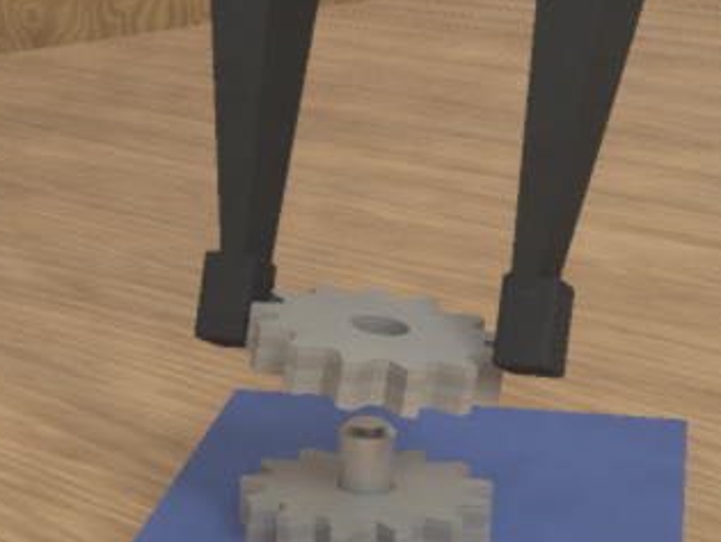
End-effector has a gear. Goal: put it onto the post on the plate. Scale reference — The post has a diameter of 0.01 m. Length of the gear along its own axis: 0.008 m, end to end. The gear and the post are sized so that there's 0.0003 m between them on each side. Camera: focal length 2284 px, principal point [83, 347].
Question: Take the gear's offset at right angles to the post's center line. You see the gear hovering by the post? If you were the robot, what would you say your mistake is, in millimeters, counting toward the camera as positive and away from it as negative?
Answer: +2 mm

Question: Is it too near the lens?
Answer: Yes

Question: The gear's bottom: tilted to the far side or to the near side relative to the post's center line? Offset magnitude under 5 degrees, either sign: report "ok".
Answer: ok

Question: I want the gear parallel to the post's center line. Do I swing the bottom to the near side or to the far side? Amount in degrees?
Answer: 2 degrees to the near side

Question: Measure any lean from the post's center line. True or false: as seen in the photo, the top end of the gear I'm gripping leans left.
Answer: False

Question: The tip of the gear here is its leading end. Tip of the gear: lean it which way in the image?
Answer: Right

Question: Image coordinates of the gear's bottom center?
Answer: [372, 370]

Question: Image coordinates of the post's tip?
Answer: [367, 422]

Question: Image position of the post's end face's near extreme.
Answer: [367, 428]

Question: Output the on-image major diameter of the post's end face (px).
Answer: 39

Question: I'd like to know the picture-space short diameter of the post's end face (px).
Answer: 12

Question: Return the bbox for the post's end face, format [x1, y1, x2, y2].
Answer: [348, 416, 387, 428]

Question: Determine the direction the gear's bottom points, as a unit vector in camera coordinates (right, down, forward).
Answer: [-0.10, 0.94, 0.33]

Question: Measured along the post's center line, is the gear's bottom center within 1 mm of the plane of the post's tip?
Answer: no

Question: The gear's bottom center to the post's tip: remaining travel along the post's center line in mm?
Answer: 11 mm

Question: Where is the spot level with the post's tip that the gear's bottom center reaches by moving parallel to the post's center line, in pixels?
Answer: [371, 426]

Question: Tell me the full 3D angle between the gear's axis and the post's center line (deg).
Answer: 7
